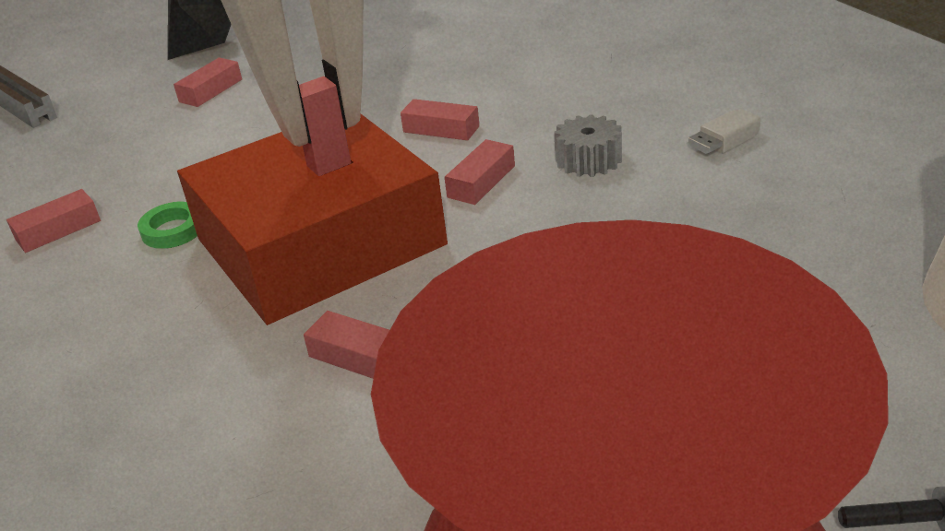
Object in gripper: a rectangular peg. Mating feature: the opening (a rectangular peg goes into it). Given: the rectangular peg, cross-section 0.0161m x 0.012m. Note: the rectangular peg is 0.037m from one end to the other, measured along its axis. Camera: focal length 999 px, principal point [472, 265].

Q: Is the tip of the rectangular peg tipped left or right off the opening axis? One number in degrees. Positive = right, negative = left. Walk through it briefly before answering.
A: Tip at [329, 164]
30 mm back along its center line: [316, 102]
If it were straight, that would be at [316, 102]
The difference has a component of 0.0 px right
At about 2.41 px/mm, that's 0.0 / 2.41 = 0.0 mm
Its rear end leans asin(0.0 / 30) = 0° that way
Final answer: 0

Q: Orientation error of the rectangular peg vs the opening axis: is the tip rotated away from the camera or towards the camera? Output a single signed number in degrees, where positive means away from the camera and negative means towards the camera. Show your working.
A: If it were straight, the rectangular peg would be seen about 60° from end-on
It's seen about 60° from end-on
Its rear end leans 60 - 60 = 0°
Final answer: 0

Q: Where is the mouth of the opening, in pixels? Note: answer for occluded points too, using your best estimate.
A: [331, 163]

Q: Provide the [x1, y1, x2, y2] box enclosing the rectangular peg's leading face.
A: [306, 152, 351, 176]

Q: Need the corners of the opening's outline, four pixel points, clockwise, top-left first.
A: [308, 164], [341, 151], [354, 162], [320, 175]

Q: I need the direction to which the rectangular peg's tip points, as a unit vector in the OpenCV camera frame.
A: [0.09, 0.80, 0.59]

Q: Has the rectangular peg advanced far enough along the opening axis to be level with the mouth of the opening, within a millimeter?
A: yes

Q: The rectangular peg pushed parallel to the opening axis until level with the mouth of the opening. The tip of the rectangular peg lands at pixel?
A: [329, 164]
